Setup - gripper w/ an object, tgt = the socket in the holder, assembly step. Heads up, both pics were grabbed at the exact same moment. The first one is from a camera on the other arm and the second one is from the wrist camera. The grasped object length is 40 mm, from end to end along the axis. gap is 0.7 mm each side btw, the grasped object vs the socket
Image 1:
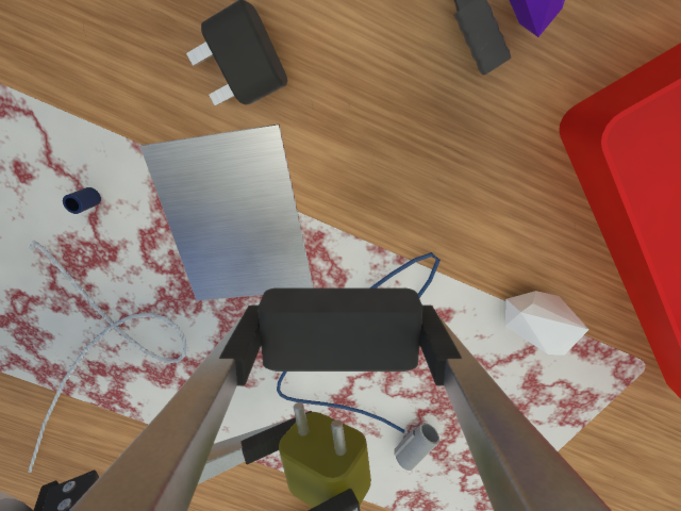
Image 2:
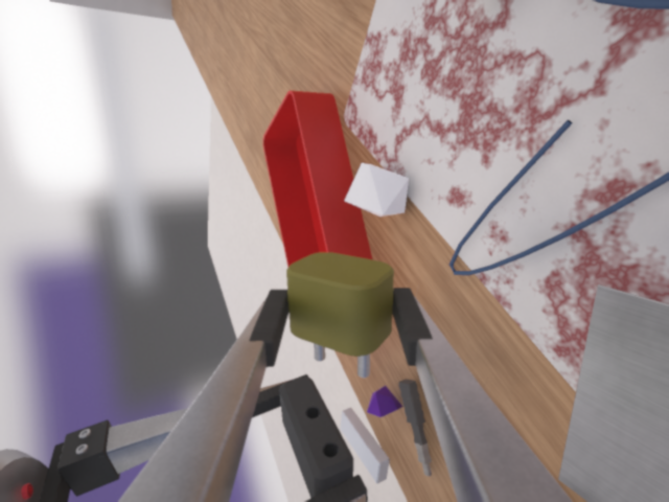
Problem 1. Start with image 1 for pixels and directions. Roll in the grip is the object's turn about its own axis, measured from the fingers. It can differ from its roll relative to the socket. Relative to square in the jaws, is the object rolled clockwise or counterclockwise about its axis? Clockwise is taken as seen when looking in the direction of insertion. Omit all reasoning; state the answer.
Clockwise

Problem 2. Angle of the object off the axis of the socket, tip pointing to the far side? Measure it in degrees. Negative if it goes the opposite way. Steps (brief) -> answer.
Tip at [316, 414]
30 mm back along its center line: [326, 466]
If it were straight, that would be at [318, 470]
The difference has a component of 2.2 px to the far side
At about 2.1 px/mm, that's 2.2 / 2.1 = 1.0 mm
Its rear end leans asin(1.0 / 30) = 2° that way, so its tip points to the near side
So: -2

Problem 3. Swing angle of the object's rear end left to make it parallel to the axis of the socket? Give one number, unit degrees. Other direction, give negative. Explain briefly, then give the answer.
Tip at [316, 414]
30 mm back along its center line: [326, 466]
If it were straight, that would be at [318, 470]
The difference has a component of 8.3 px right
At about 2.37 px/mm, that's 8.3 / 2.37 = 3.5 mm
Its rear end leans asin(3.5 / 30) = 7° that way, so its tip points left
So: 7

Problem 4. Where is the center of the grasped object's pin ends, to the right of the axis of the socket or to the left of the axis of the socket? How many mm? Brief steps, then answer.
Tip at [316, 414], socket at [318, 358]
Gap along the axis ≈ 32.1 mm
Pushed straight in, it lands at [314, 344]
Its miss has a component of 3.4 px left
Scale that way ≈ 2.85 px/mm
Offset = 3.4 / 2.85 = 1.2 mm
So: 1.2 mm left

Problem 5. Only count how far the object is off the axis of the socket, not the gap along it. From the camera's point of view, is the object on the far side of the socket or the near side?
The far side

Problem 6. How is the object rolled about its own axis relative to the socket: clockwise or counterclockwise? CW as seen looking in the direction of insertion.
Counterclockwise
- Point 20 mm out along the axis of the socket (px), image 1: [319, 404]
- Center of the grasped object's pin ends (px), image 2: [341, 366]
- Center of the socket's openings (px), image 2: [321, 430]
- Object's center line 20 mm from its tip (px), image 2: [340, 318]
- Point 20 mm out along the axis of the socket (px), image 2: [320, 393]
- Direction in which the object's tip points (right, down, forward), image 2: [0.02, 0.95, 0.31]
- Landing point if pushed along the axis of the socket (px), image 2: [341, 426]

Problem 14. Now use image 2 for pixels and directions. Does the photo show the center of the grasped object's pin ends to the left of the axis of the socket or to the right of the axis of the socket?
Right
